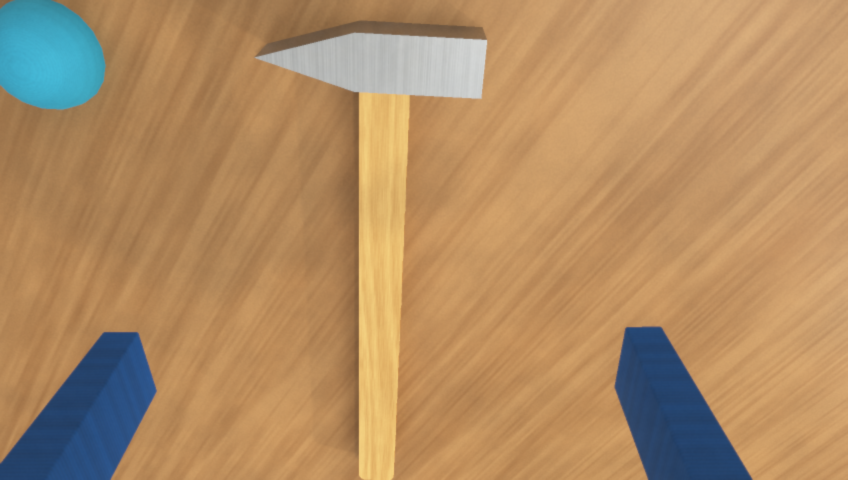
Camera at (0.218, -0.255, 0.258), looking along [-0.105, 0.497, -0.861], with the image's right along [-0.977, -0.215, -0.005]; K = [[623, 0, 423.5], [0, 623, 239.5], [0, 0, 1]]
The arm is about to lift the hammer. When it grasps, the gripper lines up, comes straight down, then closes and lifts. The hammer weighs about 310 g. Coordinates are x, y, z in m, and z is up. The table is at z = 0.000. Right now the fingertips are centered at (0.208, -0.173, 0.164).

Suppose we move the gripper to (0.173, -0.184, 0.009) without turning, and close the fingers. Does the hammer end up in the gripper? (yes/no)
no

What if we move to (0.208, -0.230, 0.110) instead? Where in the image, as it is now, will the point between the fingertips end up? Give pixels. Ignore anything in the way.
(444, 8)
